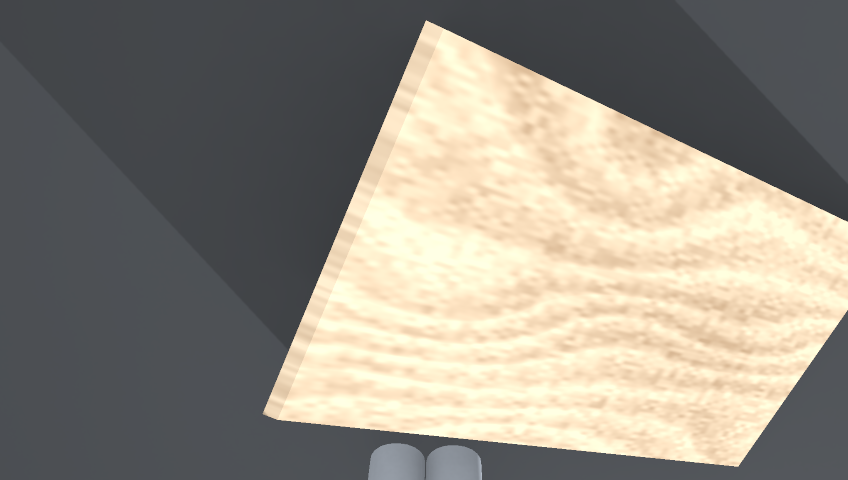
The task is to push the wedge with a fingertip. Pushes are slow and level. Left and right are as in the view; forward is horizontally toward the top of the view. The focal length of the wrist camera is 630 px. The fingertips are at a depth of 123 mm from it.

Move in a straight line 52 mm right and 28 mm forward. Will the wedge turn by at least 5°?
Yes.

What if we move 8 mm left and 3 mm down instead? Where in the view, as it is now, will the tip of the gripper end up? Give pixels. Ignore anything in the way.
[385, 449]
